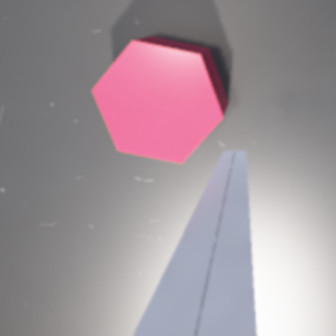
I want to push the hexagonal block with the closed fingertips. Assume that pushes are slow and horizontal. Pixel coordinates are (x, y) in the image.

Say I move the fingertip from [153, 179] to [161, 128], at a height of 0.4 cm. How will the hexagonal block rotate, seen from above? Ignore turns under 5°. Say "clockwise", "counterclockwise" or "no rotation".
no rotation
